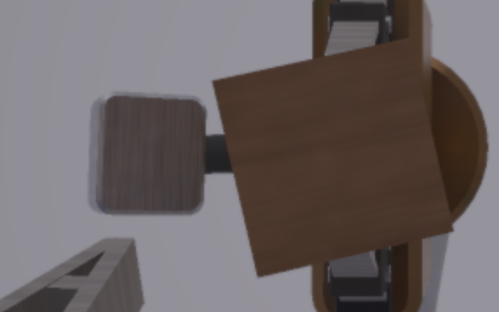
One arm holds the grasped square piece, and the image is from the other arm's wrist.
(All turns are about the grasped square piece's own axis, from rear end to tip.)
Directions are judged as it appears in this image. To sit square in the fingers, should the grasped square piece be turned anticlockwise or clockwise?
clockwise

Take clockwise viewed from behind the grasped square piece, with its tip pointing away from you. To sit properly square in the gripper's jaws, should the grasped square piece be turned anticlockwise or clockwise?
anticlockwise

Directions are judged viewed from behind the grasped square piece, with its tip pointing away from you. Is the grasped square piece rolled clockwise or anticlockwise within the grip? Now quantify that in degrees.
clockwise, 13.0 degrees

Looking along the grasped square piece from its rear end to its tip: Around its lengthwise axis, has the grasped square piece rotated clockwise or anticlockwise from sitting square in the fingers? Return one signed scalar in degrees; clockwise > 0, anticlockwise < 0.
13.0
